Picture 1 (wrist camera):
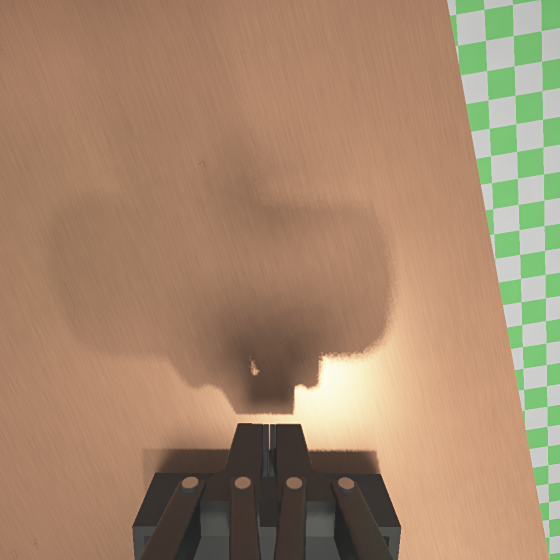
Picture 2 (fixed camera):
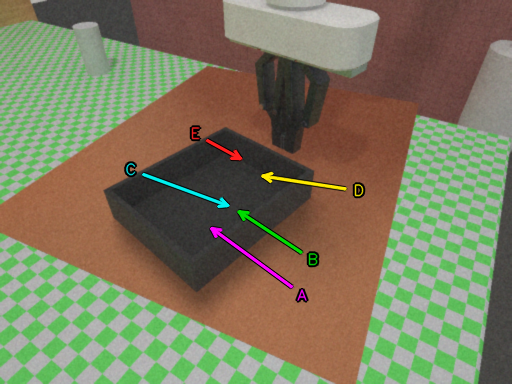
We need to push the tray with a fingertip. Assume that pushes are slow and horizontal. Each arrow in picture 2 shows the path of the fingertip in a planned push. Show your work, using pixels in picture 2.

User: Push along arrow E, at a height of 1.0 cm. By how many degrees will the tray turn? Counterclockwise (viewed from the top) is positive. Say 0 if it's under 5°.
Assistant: Center of mass: [214, 198]
Path: [207, 140] to [240, 158]
Looking along the push, its line passes 5.1 cm left of the center of mass.
Pushing on the left turns it clockwise.
Answer: -22
